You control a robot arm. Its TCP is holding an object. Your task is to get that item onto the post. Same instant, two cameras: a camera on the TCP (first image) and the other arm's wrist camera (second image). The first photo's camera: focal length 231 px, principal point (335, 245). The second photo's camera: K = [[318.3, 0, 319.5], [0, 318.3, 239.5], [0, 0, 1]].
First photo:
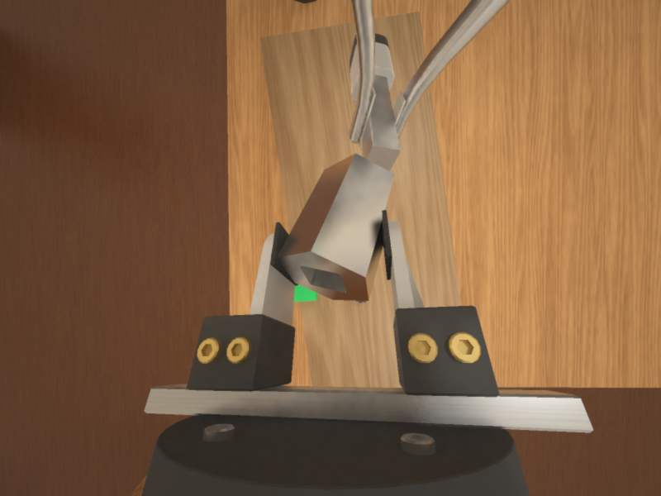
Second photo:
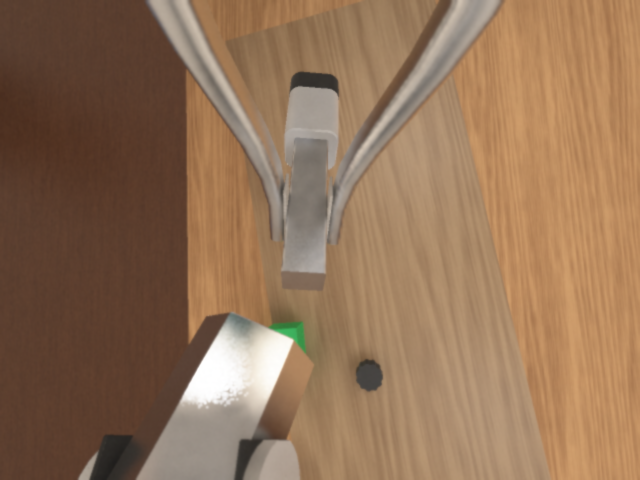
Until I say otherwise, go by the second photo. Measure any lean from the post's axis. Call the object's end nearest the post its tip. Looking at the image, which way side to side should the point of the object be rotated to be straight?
Left

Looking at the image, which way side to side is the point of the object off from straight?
Right

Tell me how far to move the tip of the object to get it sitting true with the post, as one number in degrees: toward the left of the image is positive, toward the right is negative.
19°

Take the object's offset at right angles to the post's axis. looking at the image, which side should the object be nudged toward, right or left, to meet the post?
right

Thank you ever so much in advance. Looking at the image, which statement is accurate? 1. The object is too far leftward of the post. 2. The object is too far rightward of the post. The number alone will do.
1

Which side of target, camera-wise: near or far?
Far.

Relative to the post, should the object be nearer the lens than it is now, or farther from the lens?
Nearer
